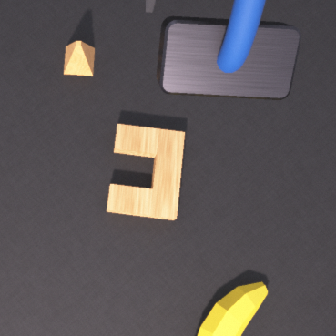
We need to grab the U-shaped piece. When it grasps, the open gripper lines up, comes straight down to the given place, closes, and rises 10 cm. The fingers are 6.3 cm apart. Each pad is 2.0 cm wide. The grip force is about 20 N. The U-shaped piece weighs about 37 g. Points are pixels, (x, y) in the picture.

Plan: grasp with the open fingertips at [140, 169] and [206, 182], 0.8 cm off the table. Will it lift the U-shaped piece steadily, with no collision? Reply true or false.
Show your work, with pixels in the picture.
Way in: clear.
The fingers overlap it by 0.8 cm from their tips.
Width at the pads: 2.3 cm
Once gripped, the pads press on it head-on.
Weight: about 37 g
Center of mass: [149, 172], 1.7 cm horizontally from the middle of where it's gripped
The pads can hold that.
Answer: true
